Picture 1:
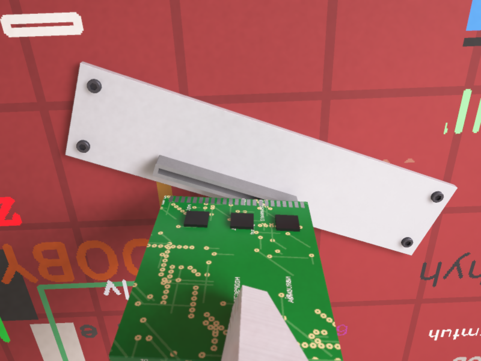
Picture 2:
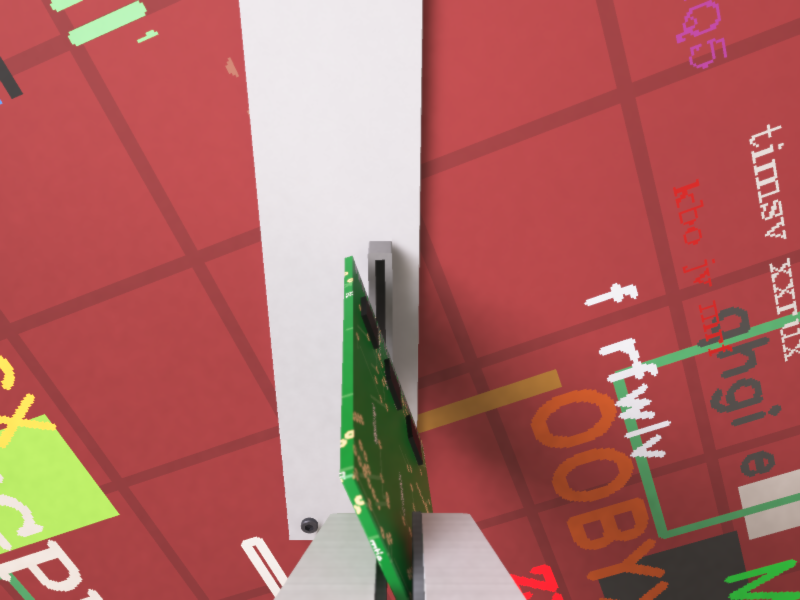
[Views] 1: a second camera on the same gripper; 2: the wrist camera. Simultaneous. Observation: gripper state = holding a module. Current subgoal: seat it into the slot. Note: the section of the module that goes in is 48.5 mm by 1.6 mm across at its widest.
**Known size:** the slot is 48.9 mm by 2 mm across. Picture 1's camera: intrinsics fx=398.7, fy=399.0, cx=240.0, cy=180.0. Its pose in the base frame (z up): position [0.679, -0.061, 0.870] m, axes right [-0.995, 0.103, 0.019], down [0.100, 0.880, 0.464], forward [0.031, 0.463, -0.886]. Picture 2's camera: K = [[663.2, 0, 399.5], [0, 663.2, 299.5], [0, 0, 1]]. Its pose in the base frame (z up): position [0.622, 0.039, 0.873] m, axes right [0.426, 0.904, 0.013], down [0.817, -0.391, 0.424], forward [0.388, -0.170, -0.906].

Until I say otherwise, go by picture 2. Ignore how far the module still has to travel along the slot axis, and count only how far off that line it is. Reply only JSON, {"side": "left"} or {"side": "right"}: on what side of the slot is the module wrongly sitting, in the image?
{"side": "right"}
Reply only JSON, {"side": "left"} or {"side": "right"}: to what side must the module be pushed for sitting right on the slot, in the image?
{"side": "left"}
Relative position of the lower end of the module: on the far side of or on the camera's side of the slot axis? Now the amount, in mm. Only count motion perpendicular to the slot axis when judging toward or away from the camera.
3 mm to the camera's side
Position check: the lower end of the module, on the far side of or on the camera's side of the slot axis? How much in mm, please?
3 mm to the camera's side
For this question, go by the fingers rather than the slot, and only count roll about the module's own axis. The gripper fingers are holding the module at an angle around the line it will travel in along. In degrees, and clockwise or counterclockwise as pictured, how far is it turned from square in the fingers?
17 degrees, counterclockwise
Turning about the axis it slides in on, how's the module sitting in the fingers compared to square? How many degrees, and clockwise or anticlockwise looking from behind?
17 degrees anticlockwise
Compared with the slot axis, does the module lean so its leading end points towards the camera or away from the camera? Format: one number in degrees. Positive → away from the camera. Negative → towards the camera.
-1
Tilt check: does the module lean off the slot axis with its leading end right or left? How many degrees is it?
3 degrees left
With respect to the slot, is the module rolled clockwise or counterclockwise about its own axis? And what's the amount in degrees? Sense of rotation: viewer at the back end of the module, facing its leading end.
17 degrees counterclockwise
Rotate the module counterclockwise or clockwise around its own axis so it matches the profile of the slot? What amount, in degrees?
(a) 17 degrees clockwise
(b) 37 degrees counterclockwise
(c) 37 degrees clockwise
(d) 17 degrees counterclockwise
a
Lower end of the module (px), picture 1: [236, 200]
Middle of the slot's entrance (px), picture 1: [227, 191]
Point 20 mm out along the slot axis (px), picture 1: [227, 224]
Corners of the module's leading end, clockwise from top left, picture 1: [166, 195], [306, 201], [305, 205], [166, 199]
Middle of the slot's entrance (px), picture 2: [381, 366]
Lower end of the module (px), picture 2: [386, 357]
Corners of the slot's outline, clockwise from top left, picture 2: [374, 260], [385, 260], [387, 457], [378, 457]
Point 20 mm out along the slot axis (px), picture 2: [380, 421]
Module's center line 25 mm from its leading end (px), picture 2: [393, 432]
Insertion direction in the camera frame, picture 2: [-0.01, -0.42, 0.91]
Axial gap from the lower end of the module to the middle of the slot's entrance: 2 mm
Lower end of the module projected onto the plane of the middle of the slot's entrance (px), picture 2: [386, 352]
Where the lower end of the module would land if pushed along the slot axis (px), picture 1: [236, 196]
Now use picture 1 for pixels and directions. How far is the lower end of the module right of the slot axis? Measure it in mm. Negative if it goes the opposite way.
3
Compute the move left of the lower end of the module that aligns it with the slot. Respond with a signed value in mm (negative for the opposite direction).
3
